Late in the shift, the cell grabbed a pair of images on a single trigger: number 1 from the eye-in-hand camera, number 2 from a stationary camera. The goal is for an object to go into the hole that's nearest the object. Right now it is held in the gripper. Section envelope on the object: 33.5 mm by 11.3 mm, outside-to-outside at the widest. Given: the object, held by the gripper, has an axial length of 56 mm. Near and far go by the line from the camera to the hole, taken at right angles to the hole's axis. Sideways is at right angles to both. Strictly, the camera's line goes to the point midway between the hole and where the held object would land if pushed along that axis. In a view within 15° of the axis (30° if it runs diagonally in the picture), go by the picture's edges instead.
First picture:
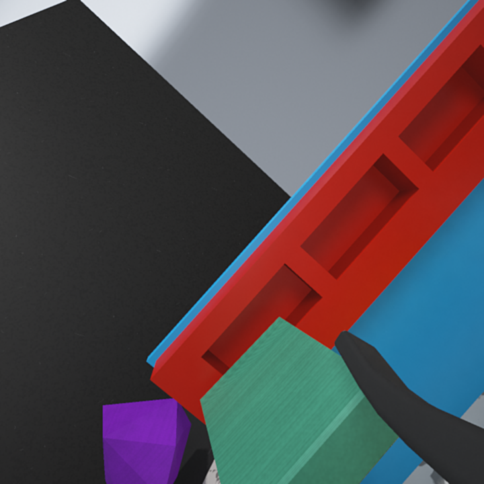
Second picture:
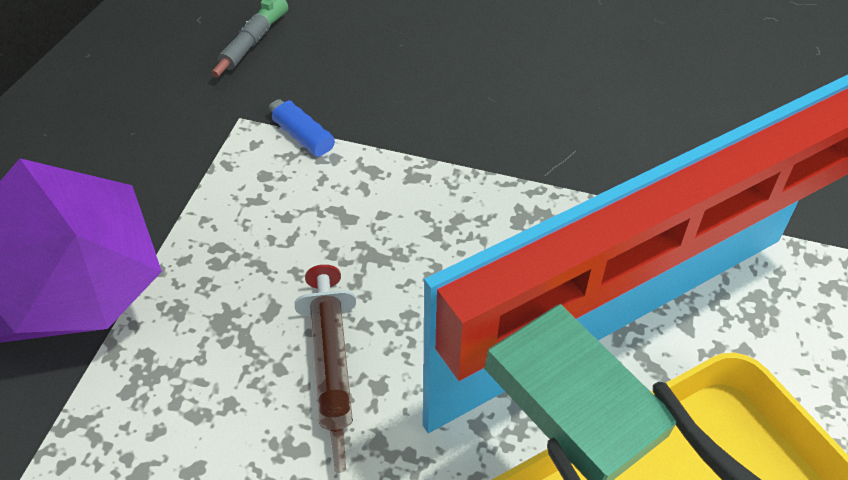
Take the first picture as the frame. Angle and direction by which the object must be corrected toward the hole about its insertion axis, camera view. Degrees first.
4° counterclockwise
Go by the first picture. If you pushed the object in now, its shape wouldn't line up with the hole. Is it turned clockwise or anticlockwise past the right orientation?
It's turned clockwise past it.
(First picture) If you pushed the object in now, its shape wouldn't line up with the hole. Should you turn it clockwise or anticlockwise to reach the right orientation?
Turn it anticlockwise.
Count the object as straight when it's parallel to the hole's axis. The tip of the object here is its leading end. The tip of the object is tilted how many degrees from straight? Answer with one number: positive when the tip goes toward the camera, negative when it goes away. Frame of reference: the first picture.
-2°
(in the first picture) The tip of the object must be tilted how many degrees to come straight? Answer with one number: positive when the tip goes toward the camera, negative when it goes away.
+2°
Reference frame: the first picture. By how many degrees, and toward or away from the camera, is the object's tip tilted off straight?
2 degrees, away from the camera.
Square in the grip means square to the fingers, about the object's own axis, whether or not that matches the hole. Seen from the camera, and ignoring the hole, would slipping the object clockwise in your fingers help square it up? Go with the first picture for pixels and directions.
No
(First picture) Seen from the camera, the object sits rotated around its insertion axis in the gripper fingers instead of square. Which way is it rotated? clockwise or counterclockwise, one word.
clockwise
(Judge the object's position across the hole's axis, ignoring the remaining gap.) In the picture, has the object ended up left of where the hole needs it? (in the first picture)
Yes
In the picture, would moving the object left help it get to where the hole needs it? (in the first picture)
No
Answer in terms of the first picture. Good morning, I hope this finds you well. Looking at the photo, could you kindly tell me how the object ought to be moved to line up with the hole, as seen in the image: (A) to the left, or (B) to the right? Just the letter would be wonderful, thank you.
B
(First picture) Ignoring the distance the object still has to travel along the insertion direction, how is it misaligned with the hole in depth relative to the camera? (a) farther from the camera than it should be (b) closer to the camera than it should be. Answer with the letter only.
a
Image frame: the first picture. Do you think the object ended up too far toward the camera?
No
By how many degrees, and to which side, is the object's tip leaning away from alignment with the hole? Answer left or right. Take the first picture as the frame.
7 degrees, left
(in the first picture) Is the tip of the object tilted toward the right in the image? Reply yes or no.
no
